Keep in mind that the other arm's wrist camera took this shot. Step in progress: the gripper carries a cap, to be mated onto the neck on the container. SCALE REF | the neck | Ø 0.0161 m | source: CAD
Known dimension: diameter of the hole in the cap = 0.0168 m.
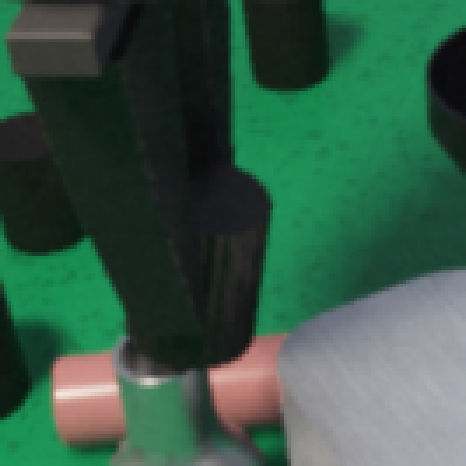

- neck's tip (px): (157, 351)
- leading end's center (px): (189, 329)
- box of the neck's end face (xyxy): [110, 321, 204, 382]
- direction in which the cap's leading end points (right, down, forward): [-0.16, 0.76, 0.63]
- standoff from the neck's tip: 2.7 mm
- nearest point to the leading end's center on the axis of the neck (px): (154, 338)
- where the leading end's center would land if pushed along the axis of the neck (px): (191, 341)
